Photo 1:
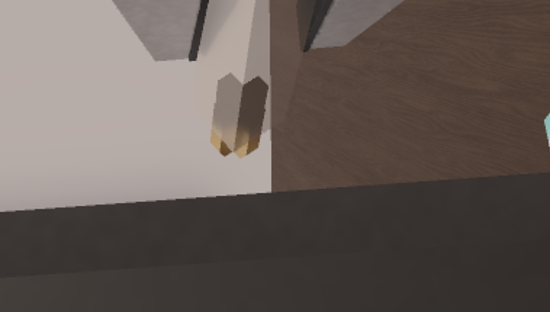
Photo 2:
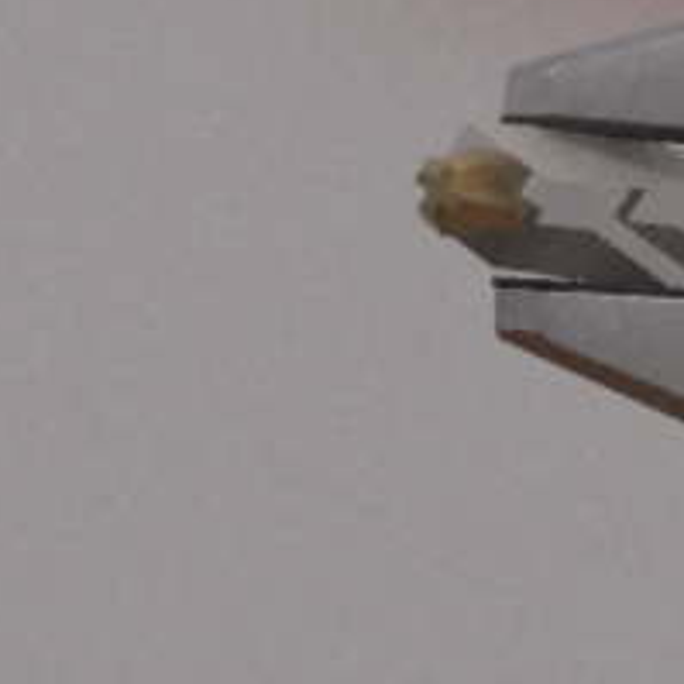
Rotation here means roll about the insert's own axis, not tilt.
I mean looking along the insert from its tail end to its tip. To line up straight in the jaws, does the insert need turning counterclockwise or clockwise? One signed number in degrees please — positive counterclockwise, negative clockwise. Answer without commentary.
-31
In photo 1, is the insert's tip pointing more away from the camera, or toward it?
away
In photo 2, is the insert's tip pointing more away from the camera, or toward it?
toward
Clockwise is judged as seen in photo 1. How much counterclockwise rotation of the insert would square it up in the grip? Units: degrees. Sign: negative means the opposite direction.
-31
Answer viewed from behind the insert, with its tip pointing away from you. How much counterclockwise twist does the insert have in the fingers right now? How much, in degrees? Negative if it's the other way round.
+31
